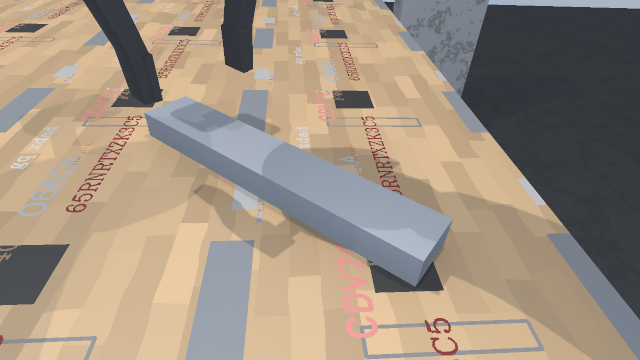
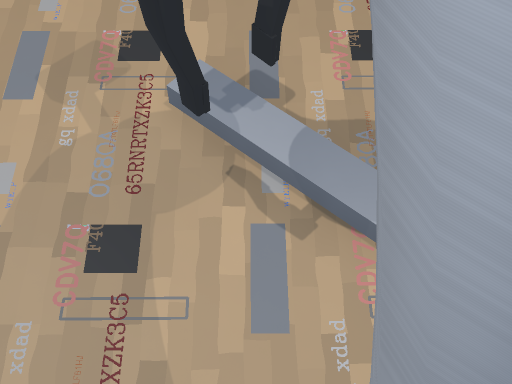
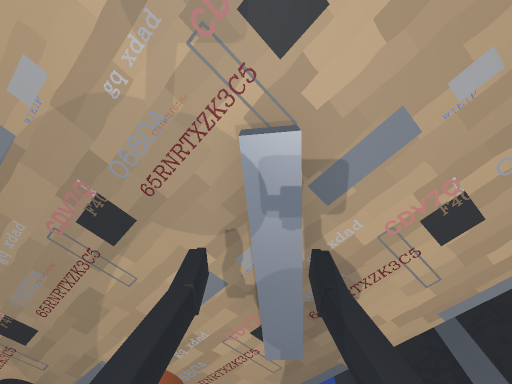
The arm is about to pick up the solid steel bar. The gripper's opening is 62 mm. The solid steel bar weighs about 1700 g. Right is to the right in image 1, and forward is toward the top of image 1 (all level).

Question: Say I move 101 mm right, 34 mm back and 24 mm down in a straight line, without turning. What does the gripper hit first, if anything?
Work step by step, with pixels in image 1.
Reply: Path of the gripper's tip: (197, 81) to (346, 143)
Height above the table: 66 mm to 42 mm
Nothing is in the way.
Answer: Nothing
